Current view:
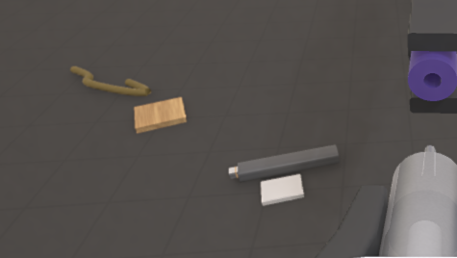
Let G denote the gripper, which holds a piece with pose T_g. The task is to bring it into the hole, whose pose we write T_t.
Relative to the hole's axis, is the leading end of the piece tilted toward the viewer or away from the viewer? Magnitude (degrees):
away, 12.8°
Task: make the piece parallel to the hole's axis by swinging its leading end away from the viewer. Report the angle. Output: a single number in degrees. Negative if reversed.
-12.8
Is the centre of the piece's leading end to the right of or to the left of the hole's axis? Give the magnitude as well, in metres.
right, 0.0004 m
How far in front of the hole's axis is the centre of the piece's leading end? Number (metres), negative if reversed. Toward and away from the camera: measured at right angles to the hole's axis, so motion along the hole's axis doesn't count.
-0.0066
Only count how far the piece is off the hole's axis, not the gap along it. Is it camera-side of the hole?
No.
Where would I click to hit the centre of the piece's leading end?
(430, 150)
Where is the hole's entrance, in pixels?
(432, 80)
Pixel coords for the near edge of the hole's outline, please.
(433, 73)
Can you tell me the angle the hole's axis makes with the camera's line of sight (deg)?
32.5°
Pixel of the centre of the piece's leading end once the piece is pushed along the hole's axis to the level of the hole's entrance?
(432, 94)
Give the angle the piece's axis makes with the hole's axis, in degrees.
12.8°
